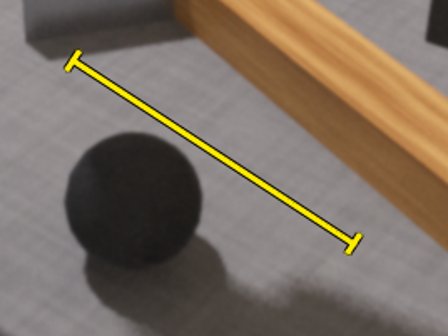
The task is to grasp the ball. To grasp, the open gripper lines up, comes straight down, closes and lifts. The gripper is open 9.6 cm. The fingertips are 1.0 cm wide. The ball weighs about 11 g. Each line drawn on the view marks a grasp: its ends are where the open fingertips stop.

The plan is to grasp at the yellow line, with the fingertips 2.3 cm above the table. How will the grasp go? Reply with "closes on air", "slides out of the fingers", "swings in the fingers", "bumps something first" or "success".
closes on air
